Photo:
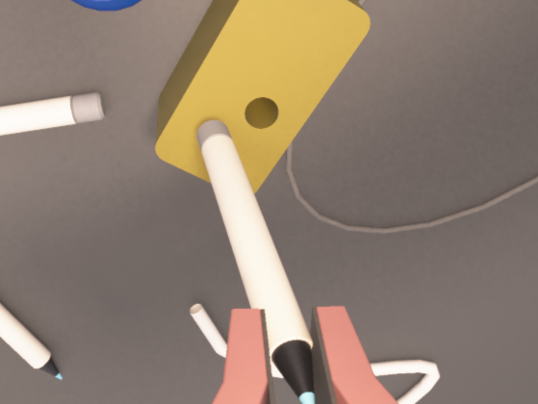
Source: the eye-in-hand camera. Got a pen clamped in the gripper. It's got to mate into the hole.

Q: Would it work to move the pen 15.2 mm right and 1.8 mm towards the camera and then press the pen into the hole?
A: No. Tilt the pen's tail end 7° left and 5° towards the camera, pivoting on its leading end. Then make that move, and guide it straight in.

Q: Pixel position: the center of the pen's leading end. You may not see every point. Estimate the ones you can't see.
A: (212, 132)

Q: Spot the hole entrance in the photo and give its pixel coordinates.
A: (261, 113)

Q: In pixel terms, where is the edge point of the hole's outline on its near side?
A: (259, 97)

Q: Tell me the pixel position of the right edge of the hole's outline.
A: (278, 110)

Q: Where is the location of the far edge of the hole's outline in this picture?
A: (263, 128)

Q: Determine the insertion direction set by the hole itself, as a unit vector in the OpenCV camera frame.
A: [-0.06, -0.56, 0.82]

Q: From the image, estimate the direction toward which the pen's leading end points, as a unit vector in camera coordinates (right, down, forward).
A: [-0.20, -0.60, 0.77]

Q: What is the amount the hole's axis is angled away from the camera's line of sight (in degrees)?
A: 25

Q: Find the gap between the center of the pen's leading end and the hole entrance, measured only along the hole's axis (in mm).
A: 3.6

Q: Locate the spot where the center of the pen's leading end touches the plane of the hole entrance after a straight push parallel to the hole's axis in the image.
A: (211, 127)

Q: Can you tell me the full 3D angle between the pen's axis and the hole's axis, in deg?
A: 9
